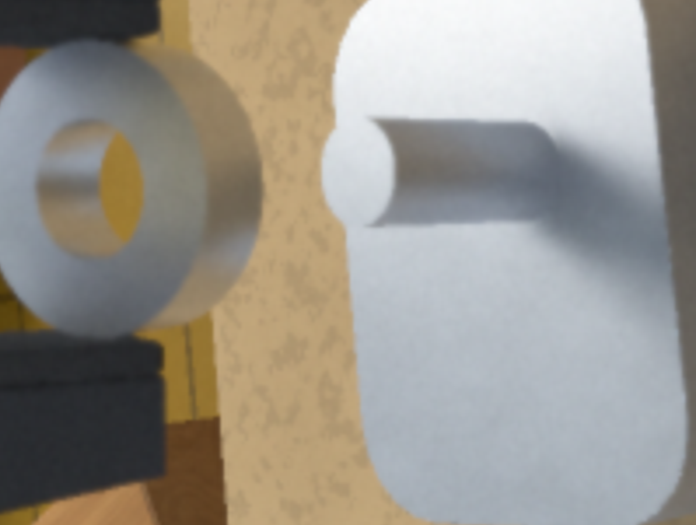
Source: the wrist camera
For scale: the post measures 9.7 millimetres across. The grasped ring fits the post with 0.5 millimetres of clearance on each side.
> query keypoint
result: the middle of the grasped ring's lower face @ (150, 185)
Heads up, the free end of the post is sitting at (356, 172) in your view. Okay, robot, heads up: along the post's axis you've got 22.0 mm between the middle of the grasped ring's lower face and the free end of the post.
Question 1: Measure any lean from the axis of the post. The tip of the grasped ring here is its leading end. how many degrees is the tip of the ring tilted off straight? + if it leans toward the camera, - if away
-16°

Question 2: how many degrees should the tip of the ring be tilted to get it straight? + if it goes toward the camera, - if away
+16°

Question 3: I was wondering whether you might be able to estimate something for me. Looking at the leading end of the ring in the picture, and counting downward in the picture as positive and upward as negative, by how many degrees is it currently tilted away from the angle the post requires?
-2°

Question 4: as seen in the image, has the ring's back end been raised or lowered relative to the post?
it's been lowered.

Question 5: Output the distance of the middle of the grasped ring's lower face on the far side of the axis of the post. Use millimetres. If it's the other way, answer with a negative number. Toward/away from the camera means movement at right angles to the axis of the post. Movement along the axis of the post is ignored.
-0.6

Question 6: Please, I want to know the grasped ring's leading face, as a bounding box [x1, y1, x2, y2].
[45, 43, 265, 327]

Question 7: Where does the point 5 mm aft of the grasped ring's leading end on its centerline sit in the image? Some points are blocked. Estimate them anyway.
(107, 188)

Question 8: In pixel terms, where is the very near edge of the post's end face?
(394, 171)

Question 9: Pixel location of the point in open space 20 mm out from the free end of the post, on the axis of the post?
(167, 173)

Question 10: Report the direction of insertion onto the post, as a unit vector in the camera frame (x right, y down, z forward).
[0.74, 0.01, 0.67]

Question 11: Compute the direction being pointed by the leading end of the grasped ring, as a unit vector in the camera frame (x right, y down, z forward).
[0.53, -0.02, 0.85]

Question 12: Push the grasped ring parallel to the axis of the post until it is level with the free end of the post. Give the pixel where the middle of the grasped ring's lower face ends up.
(361, 183)
